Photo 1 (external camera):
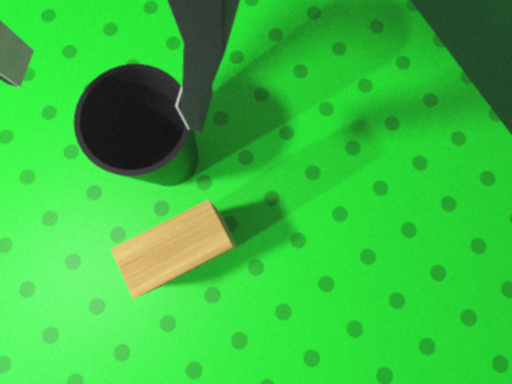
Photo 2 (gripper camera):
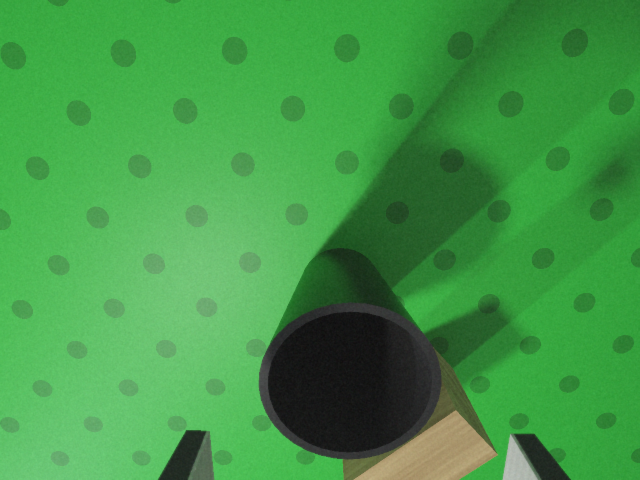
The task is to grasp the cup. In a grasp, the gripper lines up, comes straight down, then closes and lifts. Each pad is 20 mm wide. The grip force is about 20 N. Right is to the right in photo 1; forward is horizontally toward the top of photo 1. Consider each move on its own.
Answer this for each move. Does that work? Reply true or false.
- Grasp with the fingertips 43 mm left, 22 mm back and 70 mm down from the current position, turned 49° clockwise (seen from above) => false
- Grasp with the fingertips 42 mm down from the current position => true
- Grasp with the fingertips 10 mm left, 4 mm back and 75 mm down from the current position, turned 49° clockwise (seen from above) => true
